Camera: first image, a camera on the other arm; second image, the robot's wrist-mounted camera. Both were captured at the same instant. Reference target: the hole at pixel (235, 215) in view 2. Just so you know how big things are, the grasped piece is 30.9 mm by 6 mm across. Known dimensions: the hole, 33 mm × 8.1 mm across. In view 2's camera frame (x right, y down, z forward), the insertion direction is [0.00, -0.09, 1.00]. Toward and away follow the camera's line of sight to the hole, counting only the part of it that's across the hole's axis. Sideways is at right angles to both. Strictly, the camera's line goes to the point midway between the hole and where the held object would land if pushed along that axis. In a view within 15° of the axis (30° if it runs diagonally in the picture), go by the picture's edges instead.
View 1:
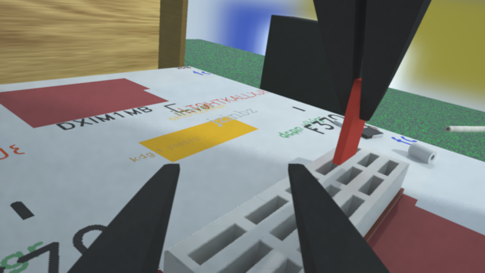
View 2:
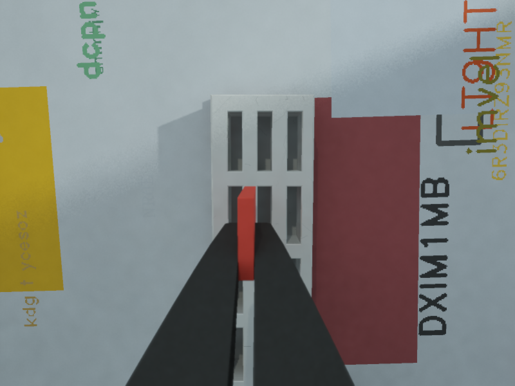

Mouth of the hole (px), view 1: (329, 166)
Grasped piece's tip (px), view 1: (344, 158)
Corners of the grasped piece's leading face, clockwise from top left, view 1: (332, 162), (348, 151), (355, 154), (339, 165)
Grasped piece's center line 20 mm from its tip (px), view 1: (351, 133)
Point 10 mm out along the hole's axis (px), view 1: (332, 154)
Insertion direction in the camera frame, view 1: [-0.13, 0.91, 0.39]
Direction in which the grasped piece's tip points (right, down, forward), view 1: [-0.13, 0.91, 0.38]
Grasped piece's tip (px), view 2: (250, 214)
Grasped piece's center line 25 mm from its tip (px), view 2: (248, 222)
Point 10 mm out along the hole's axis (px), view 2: (234, 218)
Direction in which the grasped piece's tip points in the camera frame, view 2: [0.01, -0.09, 1.00]
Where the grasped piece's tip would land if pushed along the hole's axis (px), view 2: (250, 212)
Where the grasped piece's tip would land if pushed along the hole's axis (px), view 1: (340, 170)
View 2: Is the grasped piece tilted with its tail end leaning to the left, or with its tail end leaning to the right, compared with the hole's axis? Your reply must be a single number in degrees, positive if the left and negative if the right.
0
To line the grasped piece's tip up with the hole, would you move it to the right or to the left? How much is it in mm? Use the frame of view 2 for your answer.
8.7 mm left
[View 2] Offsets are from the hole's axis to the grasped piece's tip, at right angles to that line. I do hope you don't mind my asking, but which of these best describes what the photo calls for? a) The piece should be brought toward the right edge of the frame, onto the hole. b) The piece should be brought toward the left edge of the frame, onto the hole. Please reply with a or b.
b
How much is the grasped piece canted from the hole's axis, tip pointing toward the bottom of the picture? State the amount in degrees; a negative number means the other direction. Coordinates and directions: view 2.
0
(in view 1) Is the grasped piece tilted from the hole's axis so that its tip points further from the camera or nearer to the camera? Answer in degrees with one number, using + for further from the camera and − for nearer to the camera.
0
